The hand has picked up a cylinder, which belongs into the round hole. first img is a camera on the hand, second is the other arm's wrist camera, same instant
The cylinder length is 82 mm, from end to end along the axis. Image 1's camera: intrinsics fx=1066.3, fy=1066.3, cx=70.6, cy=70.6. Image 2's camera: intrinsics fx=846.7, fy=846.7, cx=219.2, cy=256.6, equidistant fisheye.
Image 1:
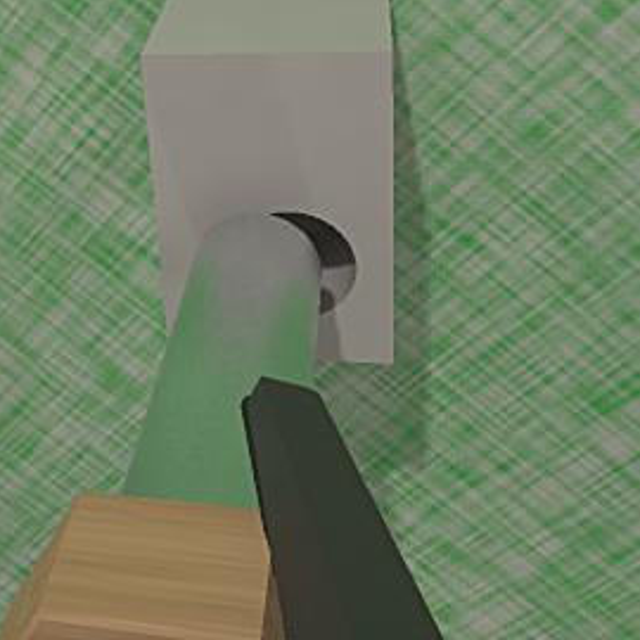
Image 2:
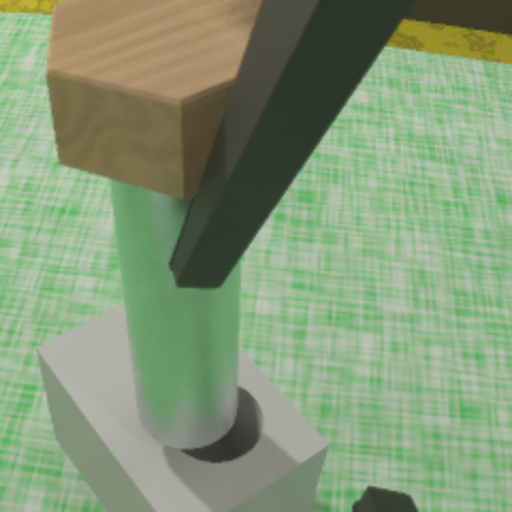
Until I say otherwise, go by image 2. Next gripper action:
Swing the cylinder's back end 3° to the right and 2° nearer to the camera, pivoting on its tip. Shift the cylinder 5.3 mm to the right and 0.9 mm further from the camera. Then slide it straight in.
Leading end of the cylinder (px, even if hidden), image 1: [258, 262]
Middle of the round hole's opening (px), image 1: [292, 265]
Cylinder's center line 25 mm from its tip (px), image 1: [239, 359]
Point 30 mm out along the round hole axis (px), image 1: [279, 395]
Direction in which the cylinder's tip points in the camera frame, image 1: [0.26, -0.34, 0.91]
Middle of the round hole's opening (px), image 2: [215, 420]
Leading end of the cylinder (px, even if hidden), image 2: [187, 413]
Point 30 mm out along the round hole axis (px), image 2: [221, 325]
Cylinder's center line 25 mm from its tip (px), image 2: [183, 328]
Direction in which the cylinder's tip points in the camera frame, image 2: [0.00, 0.71, 0.70]
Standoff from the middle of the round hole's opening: 3.5 mm
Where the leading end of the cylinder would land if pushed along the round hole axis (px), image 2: [187, 422]
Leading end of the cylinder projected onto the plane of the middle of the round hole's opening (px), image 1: [260, 250]
